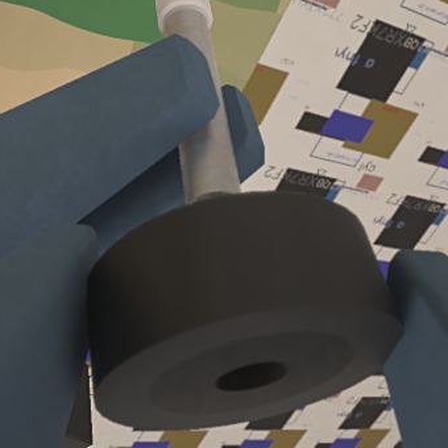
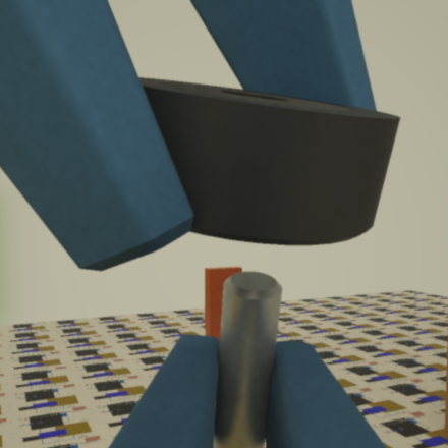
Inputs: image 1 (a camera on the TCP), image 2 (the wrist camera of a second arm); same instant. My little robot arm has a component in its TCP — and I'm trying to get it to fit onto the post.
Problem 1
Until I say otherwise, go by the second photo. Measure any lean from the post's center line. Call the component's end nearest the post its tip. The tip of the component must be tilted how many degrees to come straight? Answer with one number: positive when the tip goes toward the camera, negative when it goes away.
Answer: -2°
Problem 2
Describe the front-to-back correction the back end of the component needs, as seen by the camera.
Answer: Leaning toward the camera
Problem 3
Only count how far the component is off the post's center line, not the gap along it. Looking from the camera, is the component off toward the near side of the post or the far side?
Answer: Far side
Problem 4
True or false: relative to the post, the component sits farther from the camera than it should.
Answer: True
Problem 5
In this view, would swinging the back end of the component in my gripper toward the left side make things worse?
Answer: No
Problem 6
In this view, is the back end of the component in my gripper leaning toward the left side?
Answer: No
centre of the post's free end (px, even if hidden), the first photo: (216, 213)
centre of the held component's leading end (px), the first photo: (226, 268)
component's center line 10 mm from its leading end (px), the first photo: (247, 355)
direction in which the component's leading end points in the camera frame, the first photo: [-0.18, -0.75, 0.64]
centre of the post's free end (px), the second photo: (253, 280)
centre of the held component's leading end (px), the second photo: (237, 201)
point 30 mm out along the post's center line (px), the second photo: (277, 12)
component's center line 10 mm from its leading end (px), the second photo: (250, 116)
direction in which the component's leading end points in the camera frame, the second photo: [-0.13, 0.93, 0.35]
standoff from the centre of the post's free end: 9.5 mm
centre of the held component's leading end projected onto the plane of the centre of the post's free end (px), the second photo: (232, 273)
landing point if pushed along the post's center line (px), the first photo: (215, 199)
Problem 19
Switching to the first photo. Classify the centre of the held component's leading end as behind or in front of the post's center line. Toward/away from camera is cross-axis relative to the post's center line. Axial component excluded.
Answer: in front
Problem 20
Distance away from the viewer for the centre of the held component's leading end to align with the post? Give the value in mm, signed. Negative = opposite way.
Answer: 3.1
